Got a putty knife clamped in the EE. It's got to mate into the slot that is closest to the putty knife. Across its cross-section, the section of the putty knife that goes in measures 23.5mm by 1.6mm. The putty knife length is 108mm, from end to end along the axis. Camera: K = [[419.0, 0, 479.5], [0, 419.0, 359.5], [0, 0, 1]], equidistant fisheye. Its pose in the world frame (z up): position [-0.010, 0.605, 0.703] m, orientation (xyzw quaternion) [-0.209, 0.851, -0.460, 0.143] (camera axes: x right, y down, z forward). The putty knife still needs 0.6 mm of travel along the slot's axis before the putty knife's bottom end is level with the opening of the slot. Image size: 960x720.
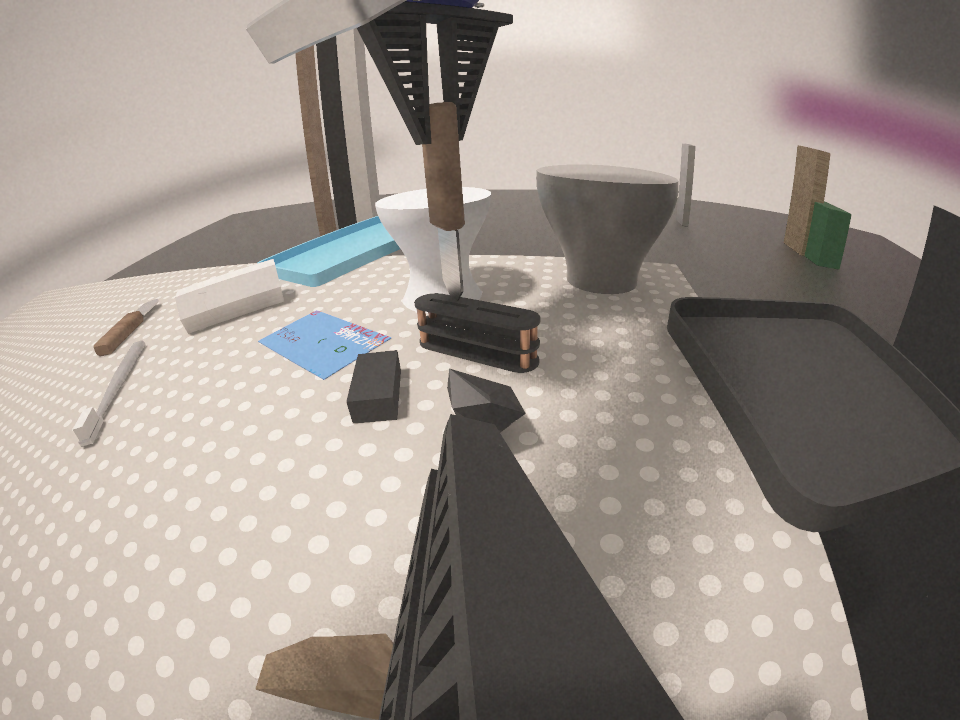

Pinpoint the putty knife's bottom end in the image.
(454, 297)
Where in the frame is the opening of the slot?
(448, 302)
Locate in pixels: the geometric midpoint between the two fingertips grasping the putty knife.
(439, 142)
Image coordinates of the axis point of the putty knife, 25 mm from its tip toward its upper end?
(450, 256)
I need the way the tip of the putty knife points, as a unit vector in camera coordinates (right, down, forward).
[0.06, 0.84, 0.54]
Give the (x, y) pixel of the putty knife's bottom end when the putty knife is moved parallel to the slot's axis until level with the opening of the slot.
(454, 298)
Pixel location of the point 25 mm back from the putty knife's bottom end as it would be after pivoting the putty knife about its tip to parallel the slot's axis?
(450, 256)
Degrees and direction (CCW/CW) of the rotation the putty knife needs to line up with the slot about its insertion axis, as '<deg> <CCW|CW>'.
31 CCW
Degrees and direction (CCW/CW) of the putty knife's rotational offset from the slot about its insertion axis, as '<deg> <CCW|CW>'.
31 CW
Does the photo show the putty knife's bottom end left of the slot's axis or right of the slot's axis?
right
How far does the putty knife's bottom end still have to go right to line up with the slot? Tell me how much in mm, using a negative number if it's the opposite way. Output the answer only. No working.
-3
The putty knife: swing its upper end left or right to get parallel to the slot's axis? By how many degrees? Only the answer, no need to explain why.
1° right
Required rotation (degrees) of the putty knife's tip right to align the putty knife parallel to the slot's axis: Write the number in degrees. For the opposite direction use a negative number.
-1
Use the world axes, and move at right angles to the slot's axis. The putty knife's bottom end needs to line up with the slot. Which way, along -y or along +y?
+y
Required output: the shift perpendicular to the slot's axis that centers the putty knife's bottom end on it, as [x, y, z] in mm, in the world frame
[-0.3, 6.1, 0.0]
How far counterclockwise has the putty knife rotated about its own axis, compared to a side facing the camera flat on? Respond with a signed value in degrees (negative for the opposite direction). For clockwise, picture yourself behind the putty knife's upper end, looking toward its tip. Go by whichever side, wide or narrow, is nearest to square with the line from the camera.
24
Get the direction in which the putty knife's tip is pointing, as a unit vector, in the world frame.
[-0.01, -0.01, -1.00]
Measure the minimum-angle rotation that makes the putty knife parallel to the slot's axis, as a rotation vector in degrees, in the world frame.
[1, 0, 0]
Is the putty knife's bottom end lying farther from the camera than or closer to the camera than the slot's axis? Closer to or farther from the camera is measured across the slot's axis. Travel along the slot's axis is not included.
farther
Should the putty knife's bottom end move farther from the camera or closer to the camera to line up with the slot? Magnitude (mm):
5 mm closer
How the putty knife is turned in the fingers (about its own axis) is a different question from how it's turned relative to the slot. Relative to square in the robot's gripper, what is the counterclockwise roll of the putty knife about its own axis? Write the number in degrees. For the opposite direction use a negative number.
-9
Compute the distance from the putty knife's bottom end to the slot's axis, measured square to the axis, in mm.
6
